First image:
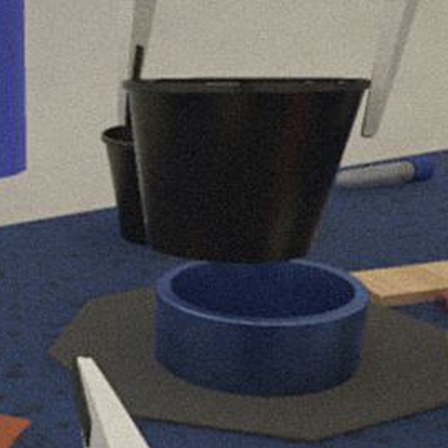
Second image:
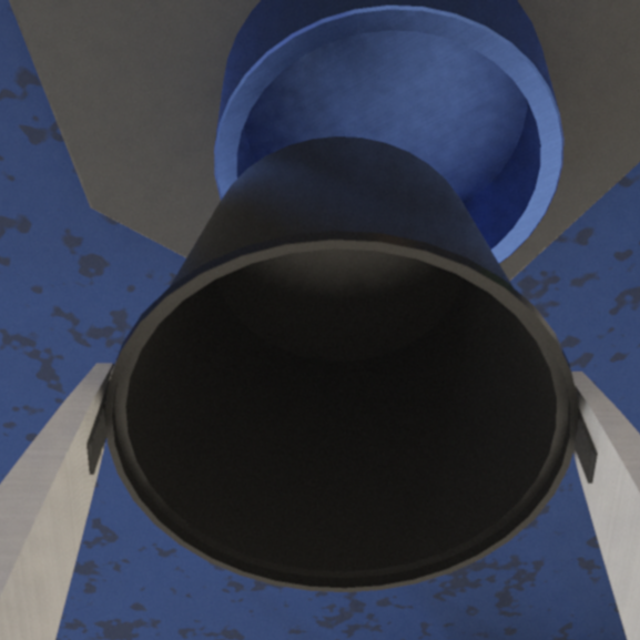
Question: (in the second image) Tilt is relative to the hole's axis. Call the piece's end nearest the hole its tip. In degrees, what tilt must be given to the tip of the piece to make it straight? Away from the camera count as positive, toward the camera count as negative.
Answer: -6°
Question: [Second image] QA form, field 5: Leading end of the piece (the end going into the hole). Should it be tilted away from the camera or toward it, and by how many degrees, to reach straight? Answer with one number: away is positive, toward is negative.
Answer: -6°
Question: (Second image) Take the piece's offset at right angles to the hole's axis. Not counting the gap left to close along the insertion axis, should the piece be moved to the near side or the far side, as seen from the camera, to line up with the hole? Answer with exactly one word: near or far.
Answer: near
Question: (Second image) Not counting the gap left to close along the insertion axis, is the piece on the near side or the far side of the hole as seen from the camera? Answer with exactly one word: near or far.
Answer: far
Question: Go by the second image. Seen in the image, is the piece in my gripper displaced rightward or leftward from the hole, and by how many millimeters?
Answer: Leftward, 8 mm
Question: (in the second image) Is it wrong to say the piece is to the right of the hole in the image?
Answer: Yes
